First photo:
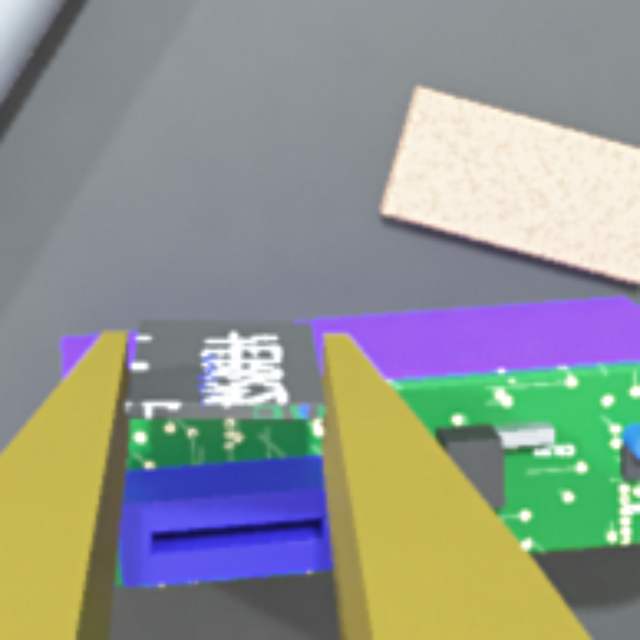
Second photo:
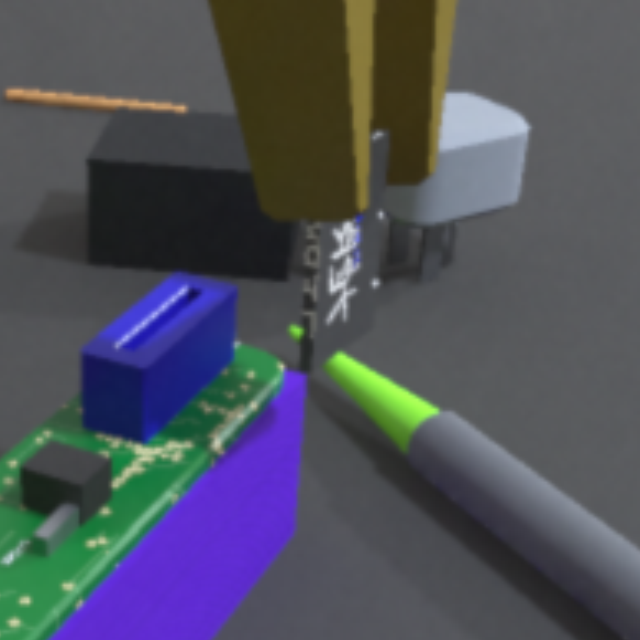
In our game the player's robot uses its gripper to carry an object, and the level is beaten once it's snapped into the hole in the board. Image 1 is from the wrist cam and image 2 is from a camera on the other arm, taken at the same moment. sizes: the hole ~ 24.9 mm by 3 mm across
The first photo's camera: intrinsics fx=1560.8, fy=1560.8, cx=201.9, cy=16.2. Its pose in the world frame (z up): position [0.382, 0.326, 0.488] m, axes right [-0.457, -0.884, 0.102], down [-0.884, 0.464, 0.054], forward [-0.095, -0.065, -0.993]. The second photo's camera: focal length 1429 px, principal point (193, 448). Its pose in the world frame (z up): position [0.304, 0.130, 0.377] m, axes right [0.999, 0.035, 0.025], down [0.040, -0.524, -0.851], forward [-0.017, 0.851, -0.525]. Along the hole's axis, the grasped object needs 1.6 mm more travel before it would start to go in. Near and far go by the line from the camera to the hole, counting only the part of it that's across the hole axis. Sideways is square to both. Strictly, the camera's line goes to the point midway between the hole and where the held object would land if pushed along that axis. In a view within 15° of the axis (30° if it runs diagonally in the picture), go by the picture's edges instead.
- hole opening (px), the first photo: (238, 536)
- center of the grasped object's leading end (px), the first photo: (225, 327)
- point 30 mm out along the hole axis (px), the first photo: (269, 629)
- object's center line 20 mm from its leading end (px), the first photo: (225, 377)
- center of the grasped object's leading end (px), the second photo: (337, 349)
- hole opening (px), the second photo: (162, 317)
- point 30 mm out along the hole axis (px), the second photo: (164, 140)
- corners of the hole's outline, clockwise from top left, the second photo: (116, 345), (188, 286), (204, 290), (133, 350)
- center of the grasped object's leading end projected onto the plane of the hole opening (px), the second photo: (336, 358)
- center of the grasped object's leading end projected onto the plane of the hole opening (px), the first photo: (224, 324)
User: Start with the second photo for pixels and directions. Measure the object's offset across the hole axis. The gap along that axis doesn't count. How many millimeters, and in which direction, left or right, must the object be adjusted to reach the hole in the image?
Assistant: 28.3 mm, left
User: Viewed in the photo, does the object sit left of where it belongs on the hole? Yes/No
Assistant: No
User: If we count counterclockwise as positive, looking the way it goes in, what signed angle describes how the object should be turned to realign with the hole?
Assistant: 3°
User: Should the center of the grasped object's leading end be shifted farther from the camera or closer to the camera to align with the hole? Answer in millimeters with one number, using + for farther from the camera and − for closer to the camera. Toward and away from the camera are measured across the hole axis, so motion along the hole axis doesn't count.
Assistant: 11.6
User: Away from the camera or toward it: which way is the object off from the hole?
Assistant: toward
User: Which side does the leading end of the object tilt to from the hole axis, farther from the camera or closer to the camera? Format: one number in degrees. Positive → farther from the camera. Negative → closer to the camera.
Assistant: -8
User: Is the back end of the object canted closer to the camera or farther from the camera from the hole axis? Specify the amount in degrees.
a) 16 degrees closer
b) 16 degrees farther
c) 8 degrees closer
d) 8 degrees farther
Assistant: d
